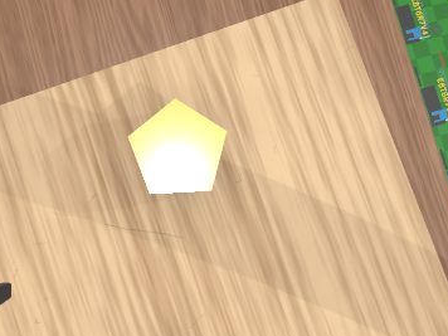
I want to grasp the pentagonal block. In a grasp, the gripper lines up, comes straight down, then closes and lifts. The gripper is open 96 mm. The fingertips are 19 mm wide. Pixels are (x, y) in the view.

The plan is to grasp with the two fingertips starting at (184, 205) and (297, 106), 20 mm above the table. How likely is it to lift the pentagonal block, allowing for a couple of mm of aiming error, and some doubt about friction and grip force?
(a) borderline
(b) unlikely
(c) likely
b
